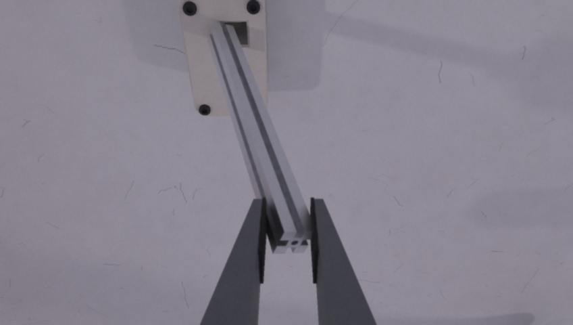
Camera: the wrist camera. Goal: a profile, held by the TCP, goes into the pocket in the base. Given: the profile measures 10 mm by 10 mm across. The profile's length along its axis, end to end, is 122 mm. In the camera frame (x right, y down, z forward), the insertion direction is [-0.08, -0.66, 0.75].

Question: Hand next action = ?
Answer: Swing the profile's tail end 12° left and 2° closer to the camera, pivoting on its tip. Roll it 19° counterclockwise, as seen from its tail end. Shift the profile 7.1 mm right and 0.6 mm farther from the camera. Then slide it straight in.
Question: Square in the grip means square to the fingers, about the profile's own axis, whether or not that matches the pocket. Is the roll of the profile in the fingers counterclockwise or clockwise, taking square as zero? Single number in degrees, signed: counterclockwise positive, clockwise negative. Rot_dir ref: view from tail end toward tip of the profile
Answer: -20
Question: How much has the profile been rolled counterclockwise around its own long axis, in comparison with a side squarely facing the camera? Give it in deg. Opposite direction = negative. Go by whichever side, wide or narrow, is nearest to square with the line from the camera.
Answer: -32
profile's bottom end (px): (220, 33)
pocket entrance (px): (235, 34)
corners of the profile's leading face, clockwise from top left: (212, 21), (232, 25), (227, 44), (207, 41)
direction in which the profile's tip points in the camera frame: [-0.28, -0.69, 0.67]
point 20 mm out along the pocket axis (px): (234, 54)
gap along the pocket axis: 1.9 mm
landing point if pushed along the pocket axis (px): (220, 31)
